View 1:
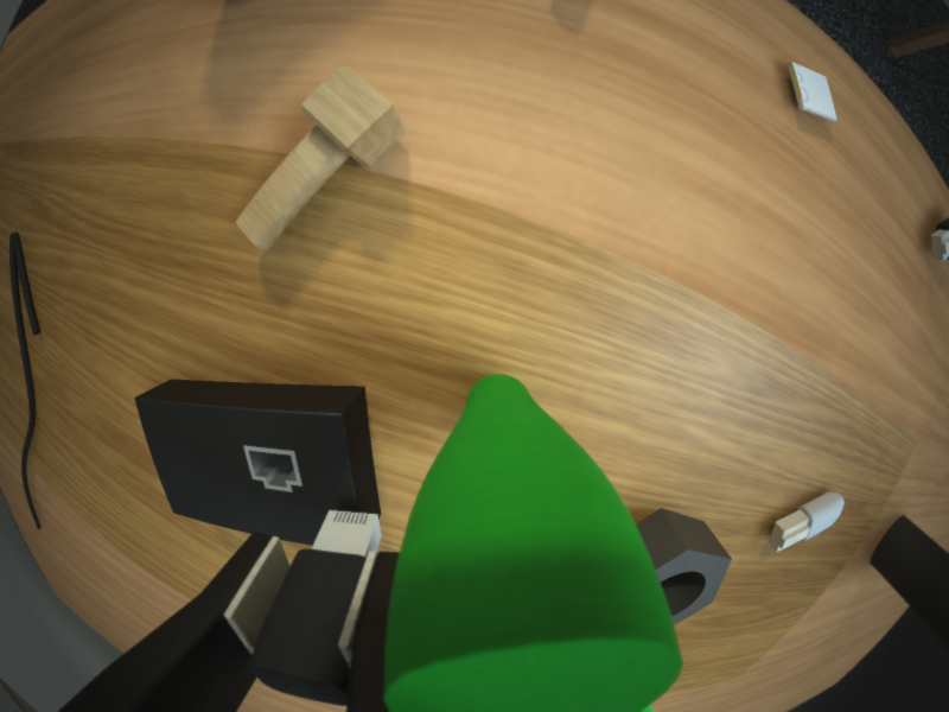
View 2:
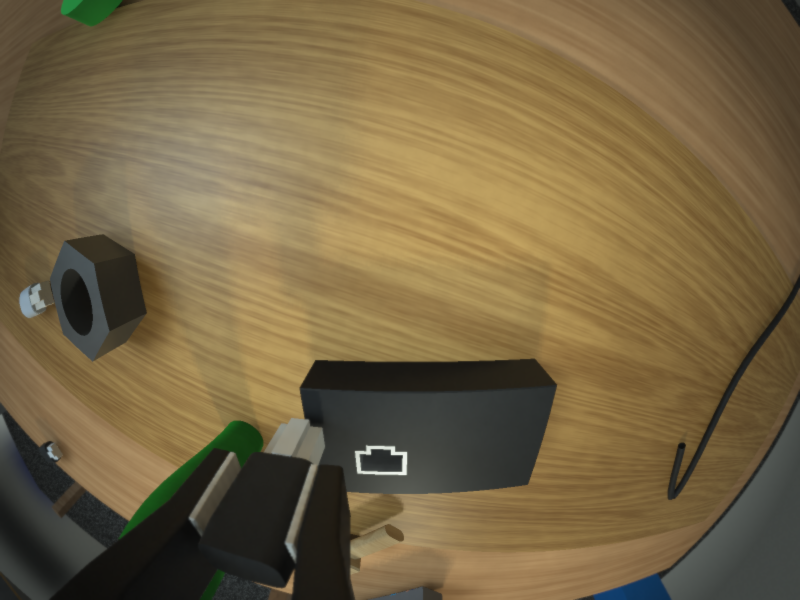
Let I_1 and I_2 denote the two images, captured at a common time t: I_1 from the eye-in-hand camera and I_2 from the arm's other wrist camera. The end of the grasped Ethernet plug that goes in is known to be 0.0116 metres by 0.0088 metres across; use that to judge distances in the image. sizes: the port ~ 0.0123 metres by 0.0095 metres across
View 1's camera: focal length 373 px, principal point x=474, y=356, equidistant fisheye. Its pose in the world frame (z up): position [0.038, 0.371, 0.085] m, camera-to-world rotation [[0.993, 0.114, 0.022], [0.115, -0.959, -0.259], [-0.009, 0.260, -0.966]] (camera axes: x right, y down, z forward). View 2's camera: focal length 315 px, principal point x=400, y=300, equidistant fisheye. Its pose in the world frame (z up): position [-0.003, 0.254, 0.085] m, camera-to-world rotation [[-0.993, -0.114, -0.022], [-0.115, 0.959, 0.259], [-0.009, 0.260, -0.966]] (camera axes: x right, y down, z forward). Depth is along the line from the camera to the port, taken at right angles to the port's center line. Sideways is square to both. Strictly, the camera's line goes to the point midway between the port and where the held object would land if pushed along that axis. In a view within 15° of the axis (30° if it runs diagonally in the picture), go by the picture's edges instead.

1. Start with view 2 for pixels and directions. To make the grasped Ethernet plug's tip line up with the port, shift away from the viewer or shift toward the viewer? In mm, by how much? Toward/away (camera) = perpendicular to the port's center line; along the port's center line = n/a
6 mm away
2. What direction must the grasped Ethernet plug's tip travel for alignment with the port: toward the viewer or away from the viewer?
Away
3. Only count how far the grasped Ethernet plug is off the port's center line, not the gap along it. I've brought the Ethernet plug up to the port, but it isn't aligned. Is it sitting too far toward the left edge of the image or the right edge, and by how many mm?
The left edge, 23 mm
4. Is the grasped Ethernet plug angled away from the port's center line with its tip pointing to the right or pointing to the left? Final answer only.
Right
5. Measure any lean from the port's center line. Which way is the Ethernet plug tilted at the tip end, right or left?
Right
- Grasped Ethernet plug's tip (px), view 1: x=355, y=522
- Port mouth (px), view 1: x=272, y=465
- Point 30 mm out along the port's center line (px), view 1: x=203, y=546
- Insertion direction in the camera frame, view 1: [0.01, -0.26, 0.97]
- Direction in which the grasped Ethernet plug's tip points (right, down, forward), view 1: [-0.02, -0.29, 0.96]
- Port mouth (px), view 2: x=381, y=463
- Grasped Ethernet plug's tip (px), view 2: x=303, y=434
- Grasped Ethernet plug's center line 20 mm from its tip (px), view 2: x=278, y=486
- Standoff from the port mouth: 3 mm
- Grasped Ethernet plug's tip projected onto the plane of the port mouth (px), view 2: x=305, y=428
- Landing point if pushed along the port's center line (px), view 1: x=358, y=515
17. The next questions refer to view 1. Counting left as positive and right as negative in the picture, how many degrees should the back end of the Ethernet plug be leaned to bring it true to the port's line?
2°
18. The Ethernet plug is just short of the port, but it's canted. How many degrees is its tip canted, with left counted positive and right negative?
+2°
